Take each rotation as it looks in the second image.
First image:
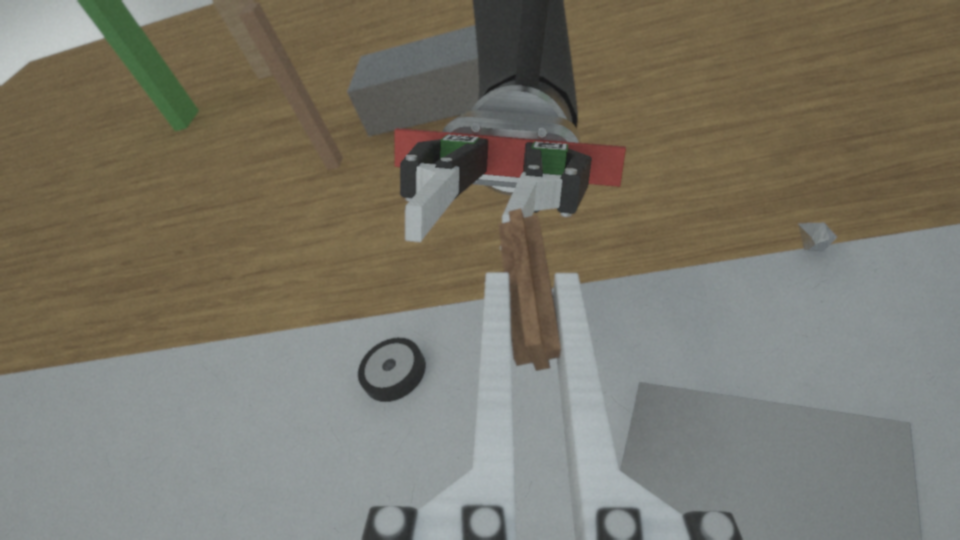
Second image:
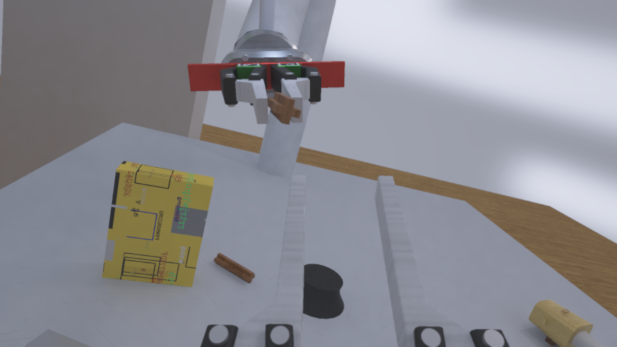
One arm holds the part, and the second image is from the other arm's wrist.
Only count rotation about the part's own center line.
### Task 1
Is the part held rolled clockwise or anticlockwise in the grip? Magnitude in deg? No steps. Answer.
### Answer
Clockwise, 16°
